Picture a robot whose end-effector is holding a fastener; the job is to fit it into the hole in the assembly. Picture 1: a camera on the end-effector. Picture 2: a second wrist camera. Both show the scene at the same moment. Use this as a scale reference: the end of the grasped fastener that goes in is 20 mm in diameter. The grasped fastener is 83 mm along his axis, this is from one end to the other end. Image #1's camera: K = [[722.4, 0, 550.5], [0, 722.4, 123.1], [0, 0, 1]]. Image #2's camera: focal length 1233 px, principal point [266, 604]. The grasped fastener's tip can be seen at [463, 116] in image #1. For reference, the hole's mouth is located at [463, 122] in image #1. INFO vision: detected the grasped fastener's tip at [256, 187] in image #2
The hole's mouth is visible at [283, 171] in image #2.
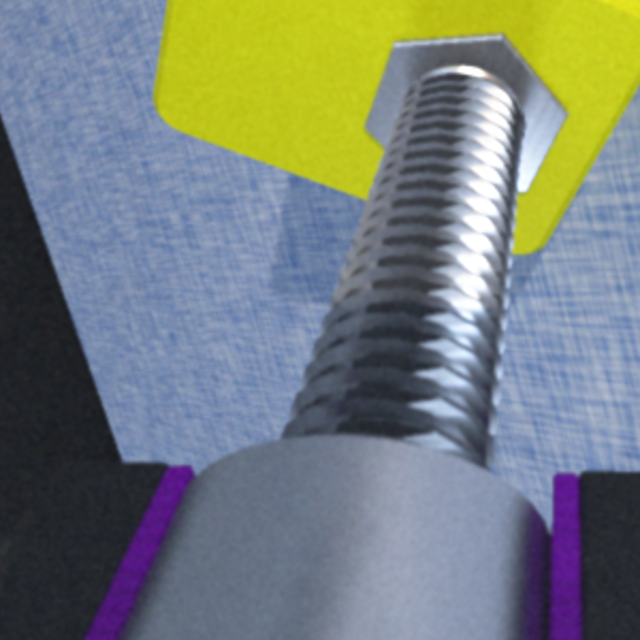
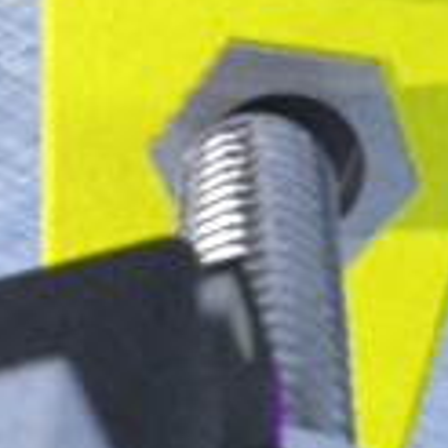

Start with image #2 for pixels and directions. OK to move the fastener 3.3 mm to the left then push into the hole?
No. That move goes the wrong way. Swing the fastener's back end 3° further from the camera, pivoting on its tip. Move the fastener 3.3 mm to the right. Then guide it straight in.
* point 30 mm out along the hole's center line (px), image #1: [426, 244]
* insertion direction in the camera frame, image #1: [0.06, -0.53, 0.84]
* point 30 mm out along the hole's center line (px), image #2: [283, 317]
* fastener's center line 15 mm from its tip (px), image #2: [256, 252]
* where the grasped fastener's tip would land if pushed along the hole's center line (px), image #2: [257, 173]
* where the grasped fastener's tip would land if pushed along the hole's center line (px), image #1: [466, 106]
